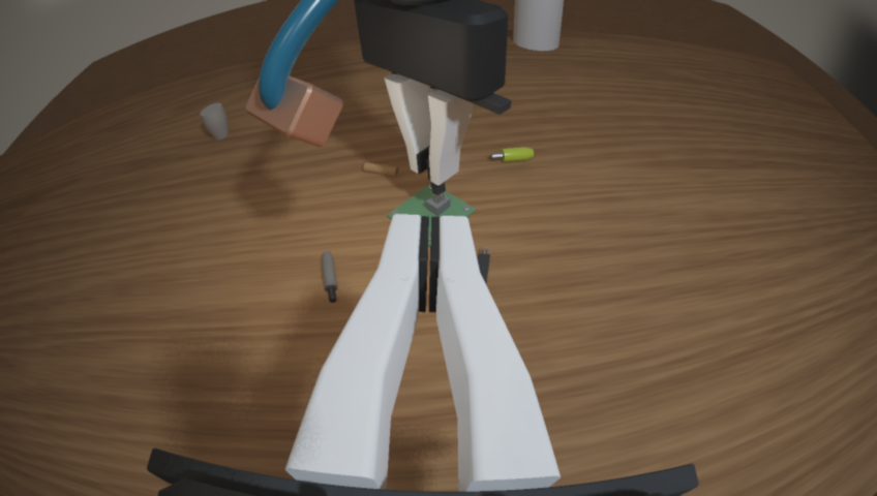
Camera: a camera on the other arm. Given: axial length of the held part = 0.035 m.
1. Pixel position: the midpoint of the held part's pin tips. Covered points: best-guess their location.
[440, 200]
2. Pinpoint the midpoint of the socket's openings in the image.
[438, 199]
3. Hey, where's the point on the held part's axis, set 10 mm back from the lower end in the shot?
[438, 189]
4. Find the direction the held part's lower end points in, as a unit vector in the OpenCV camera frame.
[0.14, 0.83, 0.54]
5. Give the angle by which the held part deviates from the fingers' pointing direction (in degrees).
19°
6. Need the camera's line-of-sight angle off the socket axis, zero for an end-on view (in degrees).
47°
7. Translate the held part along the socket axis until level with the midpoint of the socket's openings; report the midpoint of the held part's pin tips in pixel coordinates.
[440, 203]
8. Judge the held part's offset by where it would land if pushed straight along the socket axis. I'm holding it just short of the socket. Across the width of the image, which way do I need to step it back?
To the left.
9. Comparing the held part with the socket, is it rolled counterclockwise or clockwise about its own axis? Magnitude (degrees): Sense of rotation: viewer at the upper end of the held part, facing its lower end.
Unclear from this view: probably between 22° clockwise and 24° counterclockwise. I'd look again from closer, or from another side.
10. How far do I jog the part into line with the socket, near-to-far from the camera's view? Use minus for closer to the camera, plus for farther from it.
+4 mm
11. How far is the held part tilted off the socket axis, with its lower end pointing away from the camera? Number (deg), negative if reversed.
-18
